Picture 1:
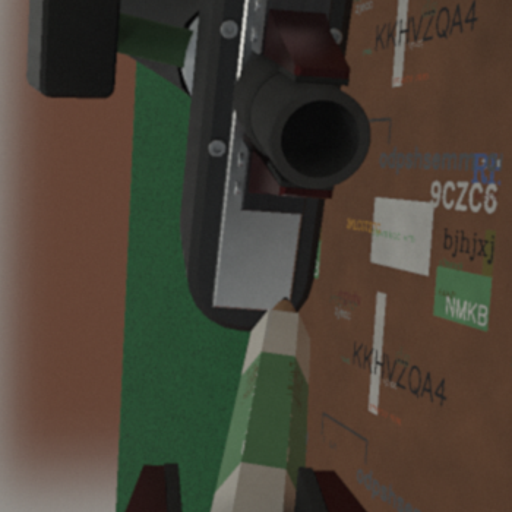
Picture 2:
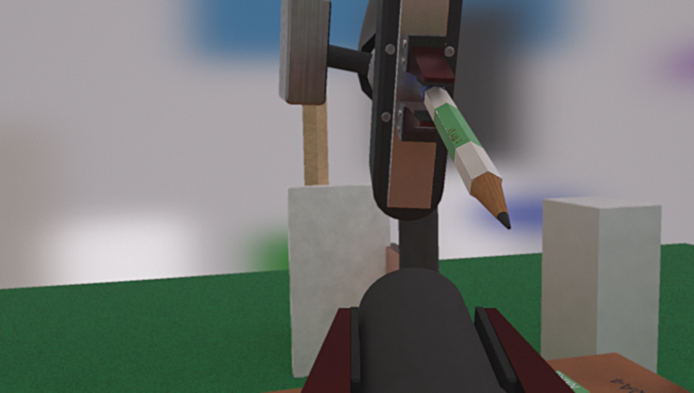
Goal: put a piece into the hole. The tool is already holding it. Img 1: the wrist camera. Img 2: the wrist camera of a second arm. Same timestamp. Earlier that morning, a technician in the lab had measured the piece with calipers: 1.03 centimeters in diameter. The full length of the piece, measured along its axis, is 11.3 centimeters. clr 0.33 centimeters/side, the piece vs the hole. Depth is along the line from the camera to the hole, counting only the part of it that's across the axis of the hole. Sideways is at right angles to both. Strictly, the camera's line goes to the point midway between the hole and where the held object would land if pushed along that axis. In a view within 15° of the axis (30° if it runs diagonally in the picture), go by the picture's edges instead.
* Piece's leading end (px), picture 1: (285, 299)
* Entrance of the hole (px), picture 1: (320, 139)
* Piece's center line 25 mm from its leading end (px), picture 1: (280, 341)
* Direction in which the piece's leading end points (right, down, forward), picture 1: [0.20, -0.25, 0.95]
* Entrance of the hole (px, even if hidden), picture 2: (411, 315)
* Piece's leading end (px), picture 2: (509, 228)
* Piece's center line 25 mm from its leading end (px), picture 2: (483, 181)
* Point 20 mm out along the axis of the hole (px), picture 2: (402, 272)
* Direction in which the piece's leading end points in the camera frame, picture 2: [0.04, 0.48, -0.88]
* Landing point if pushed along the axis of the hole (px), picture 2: (549, 278)
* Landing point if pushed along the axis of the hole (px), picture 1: (266, 256)
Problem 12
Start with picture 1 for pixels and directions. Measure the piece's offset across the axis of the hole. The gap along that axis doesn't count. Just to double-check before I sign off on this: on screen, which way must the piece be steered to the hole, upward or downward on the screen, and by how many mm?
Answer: Upward, 26.6 mm
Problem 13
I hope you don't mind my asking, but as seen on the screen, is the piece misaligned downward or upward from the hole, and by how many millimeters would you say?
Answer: Downward, 26.6 mm
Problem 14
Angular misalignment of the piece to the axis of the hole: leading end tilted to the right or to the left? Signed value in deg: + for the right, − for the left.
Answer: 11
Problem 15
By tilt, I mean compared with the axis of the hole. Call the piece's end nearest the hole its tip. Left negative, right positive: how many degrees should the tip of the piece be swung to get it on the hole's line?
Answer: -11°
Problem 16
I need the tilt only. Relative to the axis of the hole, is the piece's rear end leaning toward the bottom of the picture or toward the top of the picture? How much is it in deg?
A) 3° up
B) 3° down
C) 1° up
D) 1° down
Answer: A
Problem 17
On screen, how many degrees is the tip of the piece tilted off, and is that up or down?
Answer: 3°, down
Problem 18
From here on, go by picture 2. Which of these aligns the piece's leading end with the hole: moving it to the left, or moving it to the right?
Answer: Left
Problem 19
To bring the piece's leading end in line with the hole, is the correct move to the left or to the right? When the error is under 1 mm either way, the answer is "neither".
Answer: Left
